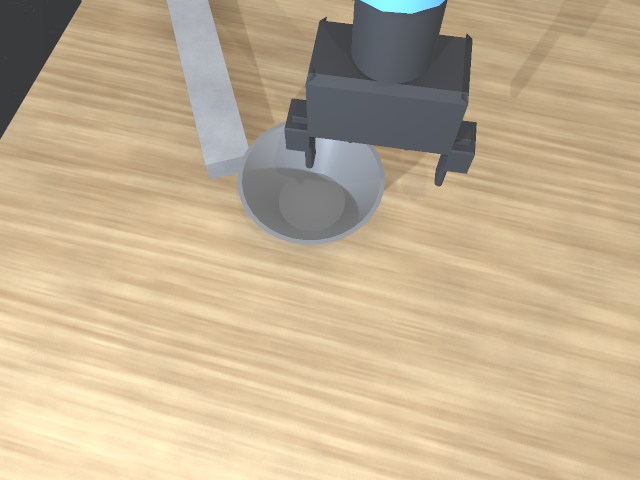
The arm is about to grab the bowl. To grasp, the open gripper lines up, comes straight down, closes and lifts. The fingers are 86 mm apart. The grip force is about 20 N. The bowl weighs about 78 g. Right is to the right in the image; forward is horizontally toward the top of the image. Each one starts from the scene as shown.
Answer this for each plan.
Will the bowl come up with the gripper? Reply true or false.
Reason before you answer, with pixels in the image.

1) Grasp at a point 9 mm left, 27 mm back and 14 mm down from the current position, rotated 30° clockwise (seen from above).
Open fingertips: [314, 178] and [410, 245]
Their height above the table: 47 mm
Way in: clear.
Between the pads: nothing. They close 6 mm short of it.
Answer: false

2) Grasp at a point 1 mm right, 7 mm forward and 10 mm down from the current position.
Open fingertips: [316, 159] and [433, 175]
Their height above the table: 51 mm
Way in: clear.
Between the pads: nothing. They close 10 mm short of it.
Answer: false
